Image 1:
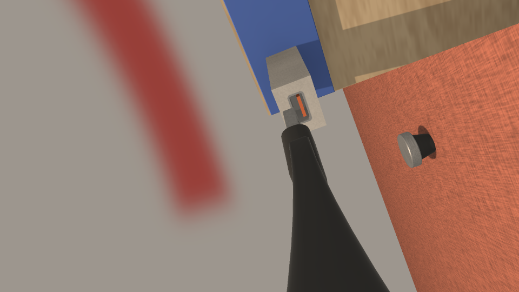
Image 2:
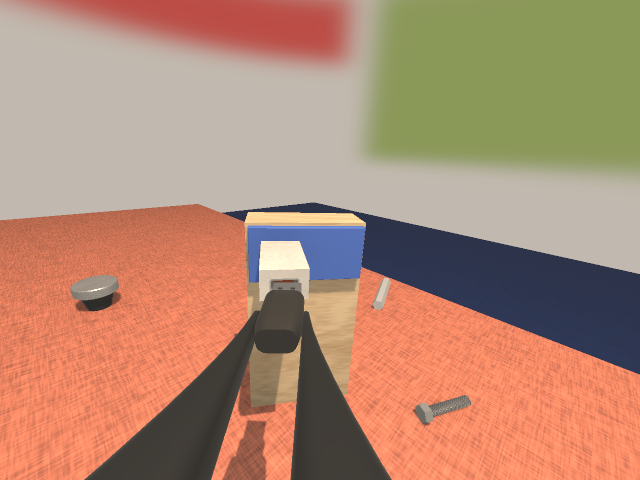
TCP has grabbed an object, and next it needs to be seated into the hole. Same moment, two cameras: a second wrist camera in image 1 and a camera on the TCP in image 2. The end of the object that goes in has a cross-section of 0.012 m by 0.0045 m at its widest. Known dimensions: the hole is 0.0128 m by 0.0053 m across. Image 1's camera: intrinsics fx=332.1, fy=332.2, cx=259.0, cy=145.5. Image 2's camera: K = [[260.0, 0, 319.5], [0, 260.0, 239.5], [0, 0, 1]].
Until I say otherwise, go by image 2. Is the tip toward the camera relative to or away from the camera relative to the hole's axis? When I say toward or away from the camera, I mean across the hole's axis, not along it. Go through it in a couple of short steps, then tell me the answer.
Image 2: tip at [287, 286], hole at [284, 285]
Image 1: tip at [292, 120], hole at [299, 108]
Let g be the gap along the axis, d the offset away from image 2's camera, and s the offset to the right in image 2
s ≈ 1.4 mm
In image 2 it looks 1.0 mm out along the axis: 0.47 g + 0.88 d - 0.01 s = 1.0
In image 1 it looks 3.6 mm out along the axis: 0.45 g - 0.15 d - 0.88 s = 3.6
Solving: g = 9.4 mm, d = -3.9 mm
=> toward

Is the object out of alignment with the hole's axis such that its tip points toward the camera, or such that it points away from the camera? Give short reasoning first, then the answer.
Tip at [287, 286]
30 mm back along its center line: [278, 328]
If it were straight, that would be at [294, 329]
The difference has a component of 2.8 px toward the camera
At about 2.51 px/mm, that's 2.8 / 2.51 = 1.1 mm
Its back end leans asin(1.1 / 30) = 2° that way, so its tip points away from the camera
=> away

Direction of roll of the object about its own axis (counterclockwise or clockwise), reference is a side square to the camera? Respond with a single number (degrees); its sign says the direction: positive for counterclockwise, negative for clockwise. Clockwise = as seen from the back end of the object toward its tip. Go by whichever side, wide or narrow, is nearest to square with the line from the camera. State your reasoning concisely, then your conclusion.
Across its tip, its midline runs from [274, 286] to [301, 287]
Square to the camera, that would run from [274, 284] to [301, 289]
So it's rolled about 11° counterclockwise
=> +11

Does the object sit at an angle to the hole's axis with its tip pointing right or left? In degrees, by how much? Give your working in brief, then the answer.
Tip at [287, 286]
30 mm back along its center line: [278, 328]
If it were straight, that would be at [294, 329]
The difference has a component of 15.3 px left
At about 3.04 px/mm, that's 15.3 / 3.04 = 5.0 mm
Its back end leans asin(5.0 / 30) = 10° that way, so its tip points right
=> 10° right

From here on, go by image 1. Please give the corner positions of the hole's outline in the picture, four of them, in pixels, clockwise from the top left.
[288, 97], [301, 92], [310, 118], [298, 123]

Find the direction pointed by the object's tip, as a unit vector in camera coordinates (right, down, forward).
[-0.09, -0.65, 0.75]

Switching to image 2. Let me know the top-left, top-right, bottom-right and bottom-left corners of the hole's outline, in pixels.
[271, 280], [297, 279], [297, 289], [271, 290]

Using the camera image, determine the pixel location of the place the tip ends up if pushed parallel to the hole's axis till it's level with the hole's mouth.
[286, 277]

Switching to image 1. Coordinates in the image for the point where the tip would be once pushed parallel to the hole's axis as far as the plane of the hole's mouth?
[290, 110]
